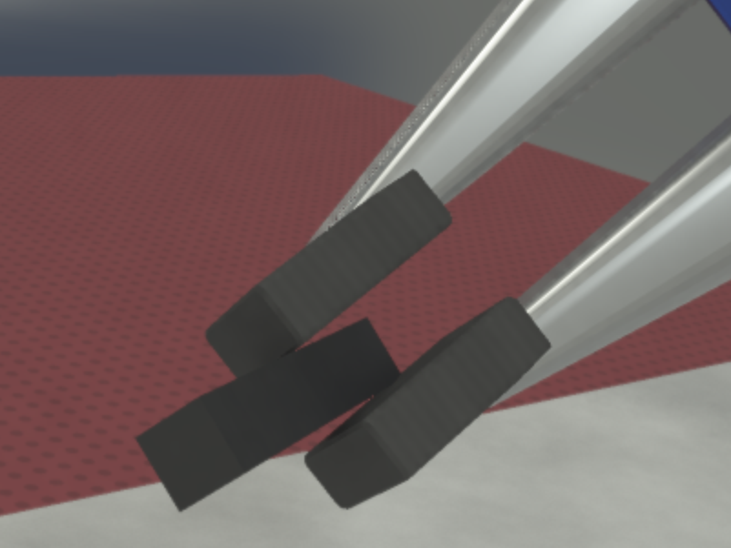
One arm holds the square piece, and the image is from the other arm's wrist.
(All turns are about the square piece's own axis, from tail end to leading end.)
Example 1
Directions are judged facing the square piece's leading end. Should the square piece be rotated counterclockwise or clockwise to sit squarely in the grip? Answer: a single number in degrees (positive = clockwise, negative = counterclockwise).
-5.0
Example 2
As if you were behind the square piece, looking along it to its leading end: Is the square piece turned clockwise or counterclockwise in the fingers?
Counterclockwise
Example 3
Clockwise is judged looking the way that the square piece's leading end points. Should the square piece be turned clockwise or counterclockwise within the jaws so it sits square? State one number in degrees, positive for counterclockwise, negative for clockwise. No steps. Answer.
-5.0
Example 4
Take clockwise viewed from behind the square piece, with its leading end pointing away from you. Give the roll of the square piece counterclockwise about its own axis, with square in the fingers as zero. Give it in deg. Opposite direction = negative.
5.0
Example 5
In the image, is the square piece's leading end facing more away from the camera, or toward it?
Toward
